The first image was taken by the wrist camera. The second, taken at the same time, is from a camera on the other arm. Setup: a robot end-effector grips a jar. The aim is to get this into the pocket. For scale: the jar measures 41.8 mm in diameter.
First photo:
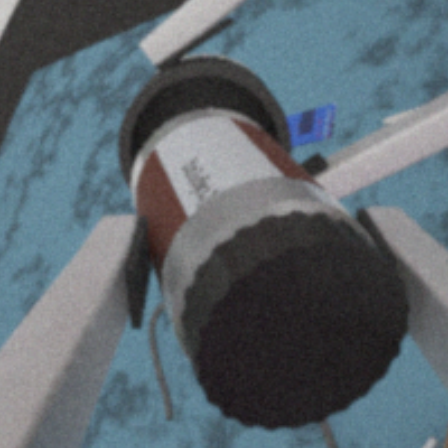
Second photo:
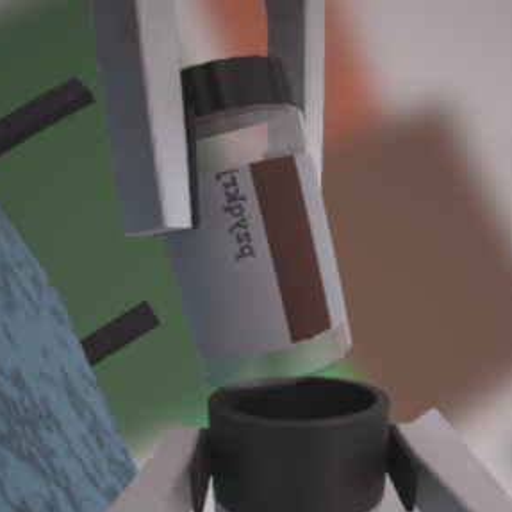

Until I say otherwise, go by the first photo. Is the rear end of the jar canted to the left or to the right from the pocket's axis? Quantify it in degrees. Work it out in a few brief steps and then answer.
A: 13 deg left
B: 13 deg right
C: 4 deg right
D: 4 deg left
Leading end at (205, 180)
50 mm back along its center line: (260, 267)
If it were straight, that would be at (205, 247)
The difference has a component of 55.3 px to the right
At about 4.92 px/mm, that's 55.3 / 4.92 = 11.2 mm
Its rear end leans asin(11.2 / 50) = 13° that way, so its leading end points to the left
Answer: B
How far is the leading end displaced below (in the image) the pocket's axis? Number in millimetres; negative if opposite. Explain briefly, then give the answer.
Leading end at (205, 180), pocket at (204, 150)
Gap along the axis ≈ 8.9 mm
Pushed straight in, it lands at (206, 172)
Its miss has a component of 21.6 px toward the bottom of the picture
Scale that way ≈ 3.38 px/mm
Offset = 21.6 / 3.38 = 6.4 mm
Answer: +6.4
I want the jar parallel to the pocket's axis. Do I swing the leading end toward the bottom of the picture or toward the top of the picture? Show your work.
Leading end at (205, 180)
50 mm back along its center line: (260, 267)
If it were straight, that would be at (205, 247)
The difference has a component of 24.0 px toward the bottom of the picture
At about 4.55 px/mm, that's 24.0 / 4.55 = 5.3 mm
Its rear end leans asin(5.3 / 50) = 6° that way, so its leading end points toward the top of the picture
Answer: down
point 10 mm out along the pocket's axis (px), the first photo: (204, 158)
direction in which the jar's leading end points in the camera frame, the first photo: [-0.26, -0.41, 0.87]
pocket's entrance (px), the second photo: (298, 395)
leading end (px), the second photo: (278, 361)
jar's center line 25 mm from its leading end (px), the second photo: (256, 274)
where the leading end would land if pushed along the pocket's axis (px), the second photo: (278, 393)
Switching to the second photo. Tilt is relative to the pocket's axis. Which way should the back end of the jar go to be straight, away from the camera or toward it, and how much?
Away from the camera, 8 degrees.
